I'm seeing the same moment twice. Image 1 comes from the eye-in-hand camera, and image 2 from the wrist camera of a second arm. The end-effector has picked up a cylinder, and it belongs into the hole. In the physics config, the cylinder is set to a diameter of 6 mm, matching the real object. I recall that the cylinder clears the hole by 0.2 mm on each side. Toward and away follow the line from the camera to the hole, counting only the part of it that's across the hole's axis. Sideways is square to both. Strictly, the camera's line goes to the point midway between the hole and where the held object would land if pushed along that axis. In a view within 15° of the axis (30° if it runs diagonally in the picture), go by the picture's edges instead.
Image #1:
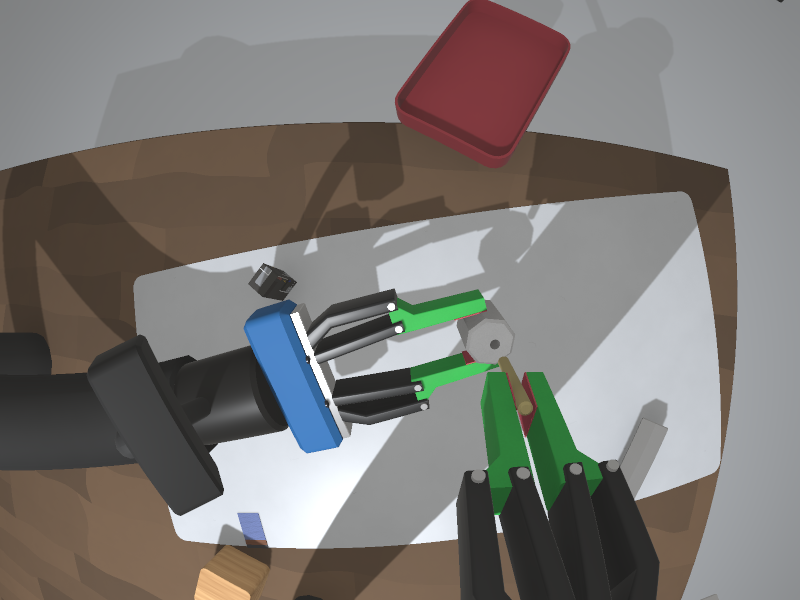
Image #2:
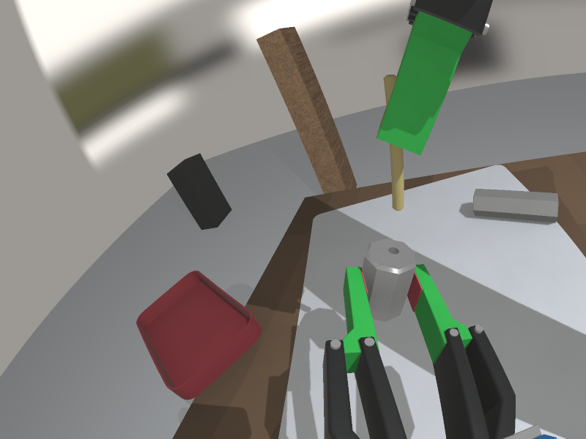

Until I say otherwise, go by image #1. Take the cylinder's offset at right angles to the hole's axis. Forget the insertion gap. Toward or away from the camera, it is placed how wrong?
Too much toward the camera
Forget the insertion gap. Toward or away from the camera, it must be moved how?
Away from the camera
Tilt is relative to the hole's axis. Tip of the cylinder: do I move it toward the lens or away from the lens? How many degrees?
Toward the lens, 12°
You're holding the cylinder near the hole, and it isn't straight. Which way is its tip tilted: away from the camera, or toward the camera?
away
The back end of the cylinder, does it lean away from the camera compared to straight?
No
